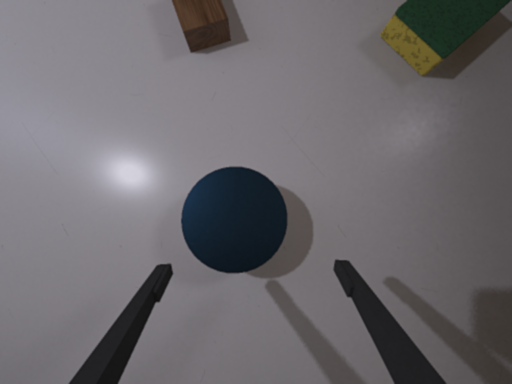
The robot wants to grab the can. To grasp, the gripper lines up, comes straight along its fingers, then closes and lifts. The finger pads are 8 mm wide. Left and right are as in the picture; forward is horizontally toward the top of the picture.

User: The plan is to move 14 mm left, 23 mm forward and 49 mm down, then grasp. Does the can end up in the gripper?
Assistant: Yes

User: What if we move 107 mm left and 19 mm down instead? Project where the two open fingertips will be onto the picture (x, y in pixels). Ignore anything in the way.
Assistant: [17, 261] and [159, 258]

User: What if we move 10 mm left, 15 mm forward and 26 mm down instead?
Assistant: [174, 236] and [303, 234]

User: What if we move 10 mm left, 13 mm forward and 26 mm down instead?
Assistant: [174, 239] and [304, 237]

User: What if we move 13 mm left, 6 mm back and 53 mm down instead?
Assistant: [181, 261] and [292, 258]

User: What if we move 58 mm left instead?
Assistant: [67, 268] and [231, 264]

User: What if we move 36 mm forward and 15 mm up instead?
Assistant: [165, 201] and [341, 198]

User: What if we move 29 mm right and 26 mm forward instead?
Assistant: [224, 221] and [379, 218]

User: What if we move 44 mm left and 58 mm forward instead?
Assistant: [103, 167] and [256, 165]
